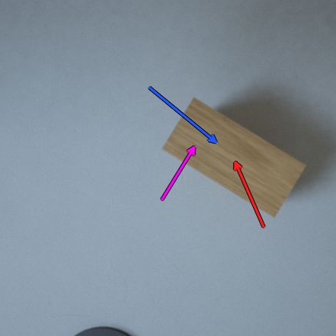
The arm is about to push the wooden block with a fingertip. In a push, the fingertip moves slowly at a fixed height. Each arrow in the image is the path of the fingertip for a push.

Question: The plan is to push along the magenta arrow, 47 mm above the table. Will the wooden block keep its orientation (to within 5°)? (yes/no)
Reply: no

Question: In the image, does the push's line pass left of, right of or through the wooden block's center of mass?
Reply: Left of it

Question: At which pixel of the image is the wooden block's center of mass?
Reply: (233, 158)

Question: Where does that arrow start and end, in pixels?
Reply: From (162, 199) to (194, 147)
